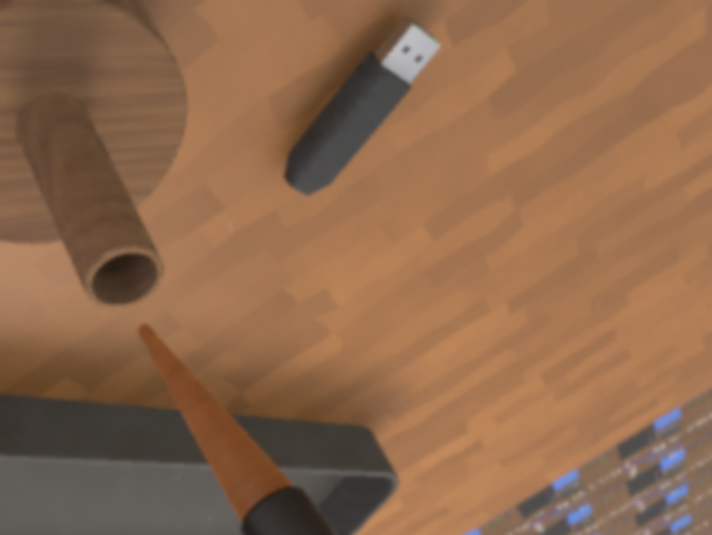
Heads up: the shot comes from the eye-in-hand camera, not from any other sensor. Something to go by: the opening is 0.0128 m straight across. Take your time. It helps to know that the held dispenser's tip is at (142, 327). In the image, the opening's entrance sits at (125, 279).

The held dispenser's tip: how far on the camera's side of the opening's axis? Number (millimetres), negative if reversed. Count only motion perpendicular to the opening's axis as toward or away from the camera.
-0.8
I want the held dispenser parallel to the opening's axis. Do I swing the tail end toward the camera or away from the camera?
toward
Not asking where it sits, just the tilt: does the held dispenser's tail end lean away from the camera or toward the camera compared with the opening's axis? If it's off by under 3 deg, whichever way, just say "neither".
away
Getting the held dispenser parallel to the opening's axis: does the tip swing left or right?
right
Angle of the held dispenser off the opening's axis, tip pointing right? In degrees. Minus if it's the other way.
-9
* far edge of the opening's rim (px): (135, 300)
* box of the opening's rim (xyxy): [91, 252, 157, 305]
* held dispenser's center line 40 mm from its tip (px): (264, 499)
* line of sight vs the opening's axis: 47 deg
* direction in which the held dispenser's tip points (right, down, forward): [-0.56, -0.78, 0.27]
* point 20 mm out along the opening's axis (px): (162, 358)
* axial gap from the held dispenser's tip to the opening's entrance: 11.3 mm
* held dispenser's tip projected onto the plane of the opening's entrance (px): (122, 284)
